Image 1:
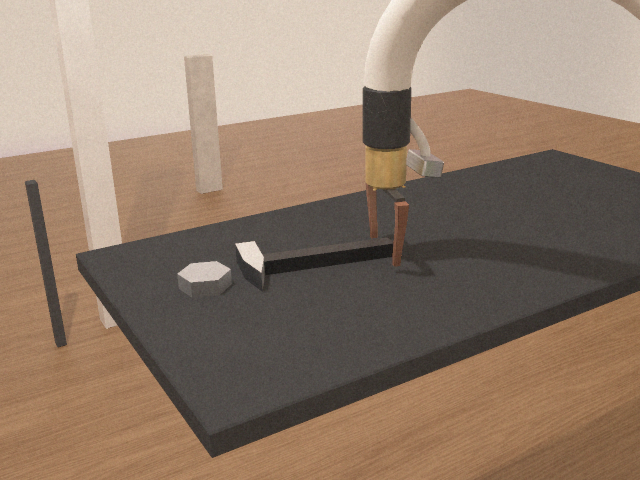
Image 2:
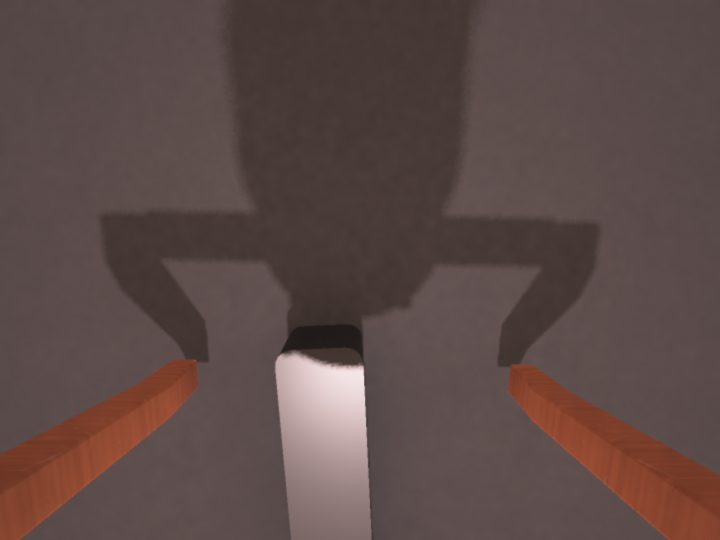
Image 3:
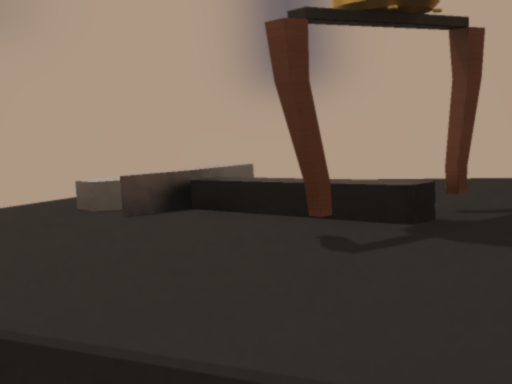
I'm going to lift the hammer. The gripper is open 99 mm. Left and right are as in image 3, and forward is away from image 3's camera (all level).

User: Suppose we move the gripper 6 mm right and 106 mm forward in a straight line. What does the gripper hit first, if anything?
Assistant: The hammer
